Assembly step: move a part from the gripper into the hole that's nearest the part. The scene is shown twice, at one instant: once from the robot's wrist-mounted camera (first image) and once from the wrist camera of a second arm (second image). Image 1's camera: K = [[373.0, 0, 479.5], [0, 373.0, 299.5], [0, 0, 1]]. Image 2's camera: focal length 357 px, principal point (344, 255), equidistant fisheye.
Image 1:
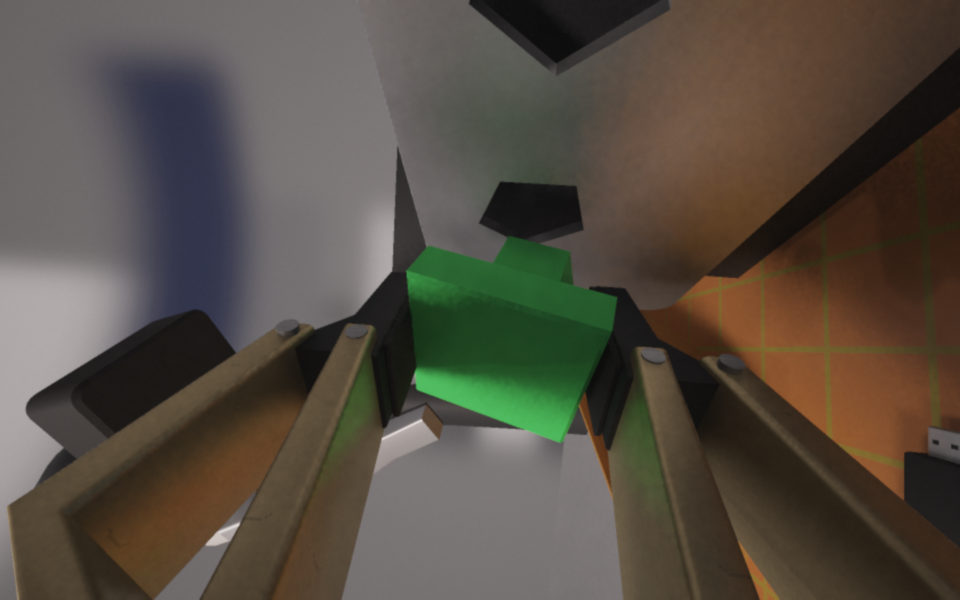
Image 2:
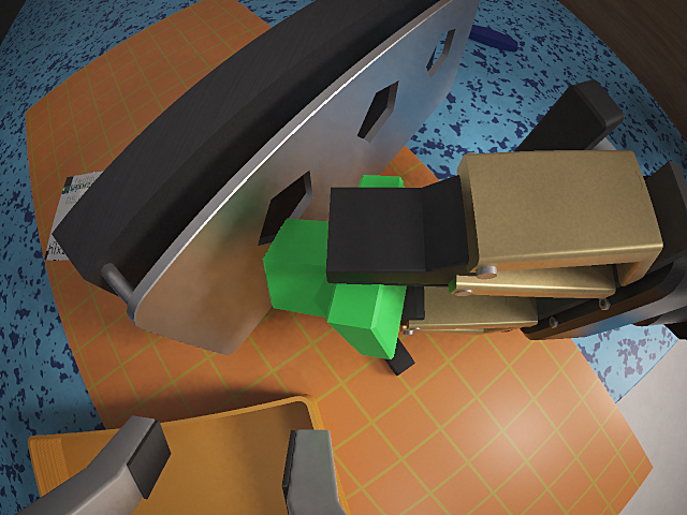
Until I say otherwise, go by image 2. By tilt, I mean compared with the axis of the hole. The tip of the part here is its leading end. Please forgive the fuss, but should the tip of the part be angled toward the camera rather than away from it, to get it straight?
Yes
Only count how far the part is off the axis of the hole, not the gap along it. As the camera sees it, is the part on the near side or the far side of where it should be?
the near side
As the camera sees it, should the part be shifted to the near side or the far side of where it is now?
the far side
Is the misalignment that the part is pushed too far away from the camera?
No
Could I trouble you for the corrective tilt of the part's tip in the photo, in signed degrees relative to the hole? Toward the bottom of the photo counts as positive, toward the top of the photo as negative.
-27°
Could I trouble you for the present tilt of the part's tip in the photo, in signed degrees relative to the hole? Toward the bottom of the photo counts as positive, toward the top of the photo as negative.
+27°
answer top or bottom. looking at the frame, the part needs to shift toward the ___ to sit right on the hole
top
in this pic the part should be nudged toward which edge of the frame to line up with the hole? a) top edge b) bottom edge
a
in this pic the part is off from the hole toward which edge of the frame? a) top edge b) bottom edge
b
